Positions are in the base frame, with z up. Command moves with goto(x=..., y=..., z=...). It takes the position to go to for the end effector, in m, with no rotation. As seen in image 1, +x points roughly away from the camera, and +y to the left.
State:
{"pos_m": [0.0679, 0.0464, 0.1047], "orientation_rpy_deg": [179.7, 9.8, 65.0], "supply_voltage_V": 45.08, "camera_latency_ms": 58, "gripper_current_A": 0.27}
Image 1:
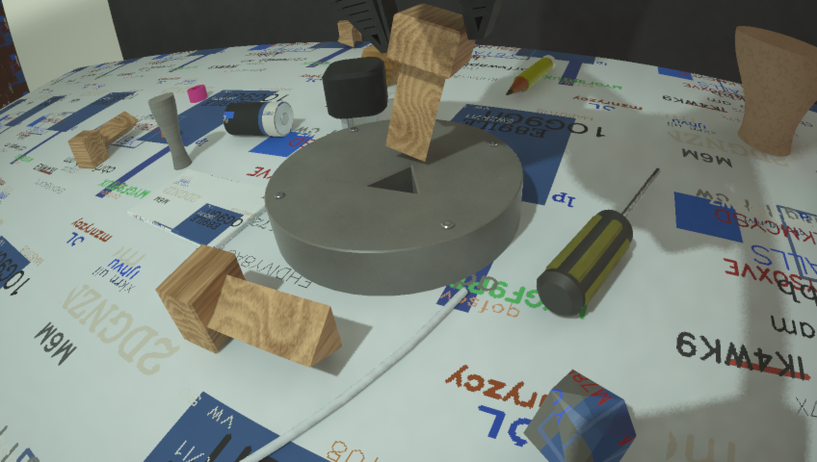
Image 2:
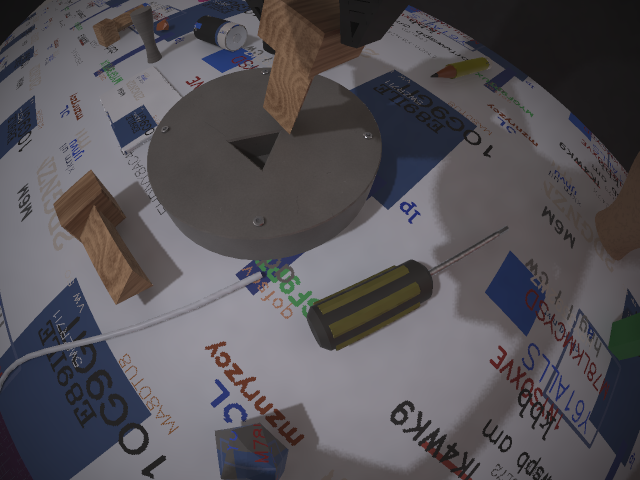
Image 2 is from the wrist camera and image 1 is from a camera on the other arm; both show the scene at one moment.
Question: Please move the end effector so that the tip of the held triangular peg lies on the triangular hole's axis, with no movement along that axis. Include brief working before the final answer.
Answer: Now at [0.0679, 0.0464, 0.1047]
Move by [-0.0203, 0.0067, 0.0000]
x: 0.0679 - 0.0203 = 0.0476
y: 0.0464 + 0.0067 = 0.0531
z: 0.1047 + 0.0000 = 0.1047
Answer: goto(x=0.0476, y=0.0531, z=0.1047)
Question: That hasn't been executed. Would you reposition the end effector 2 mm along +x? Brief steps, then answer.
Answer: Now at [0.0679, 0.0464, 0.1047]
Move by [0.0020, 0.0000, 0.0000]
x: 0.0679 + 0.0020 = 0.0699
y: 0.0464 + 0.0000 = 0.0464
z: 0.1047 + 0.0000 = 0.1047
Answer: goto(x=0.0699, y=0.0464, z=0.1047)
